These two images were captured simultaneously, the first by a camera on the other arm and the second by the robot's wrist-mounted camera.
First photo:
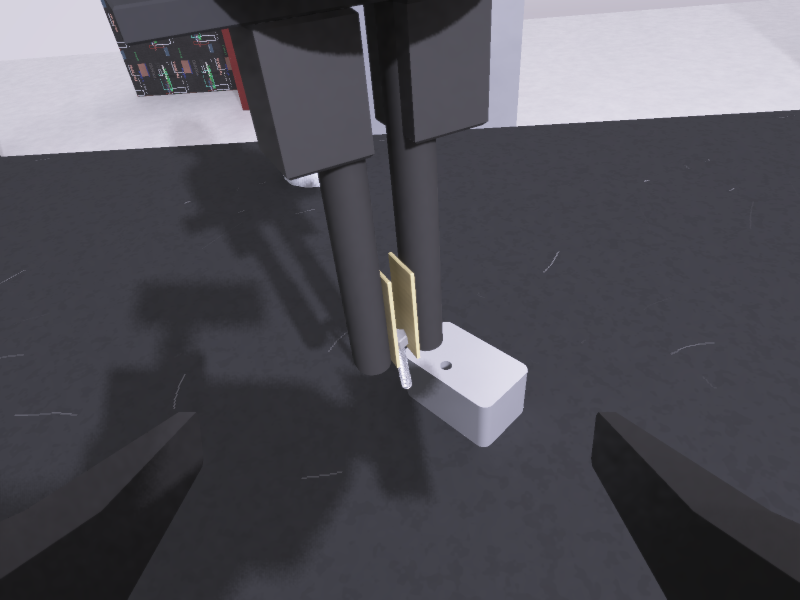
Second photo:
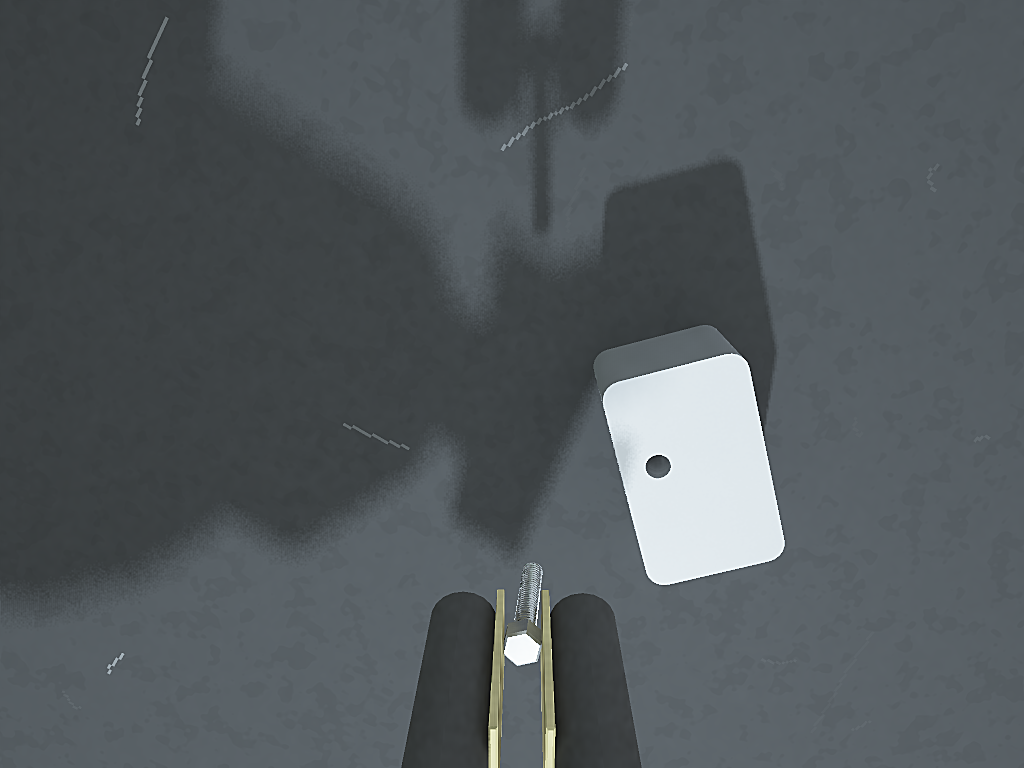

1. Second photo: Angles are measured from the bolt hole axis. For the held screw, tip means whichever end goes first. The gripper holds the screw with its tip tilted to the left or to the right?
The tip is tilted to the right.
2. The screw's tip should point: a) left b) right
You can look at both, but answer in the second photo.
a
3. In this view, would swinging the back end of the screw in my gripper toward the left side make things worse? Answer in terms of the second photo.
Yes
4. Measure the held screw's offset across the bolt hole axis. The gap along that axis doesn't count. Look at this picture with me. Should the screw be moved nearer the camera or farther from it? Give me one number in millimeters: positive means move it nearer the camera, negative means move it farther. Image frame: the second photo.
+9.6 mm
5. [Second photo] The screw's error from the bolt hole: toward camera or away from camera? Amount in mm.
Away from camera, 9.6 mm.
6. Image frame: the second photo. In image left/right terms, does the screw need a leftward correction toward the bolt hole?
No
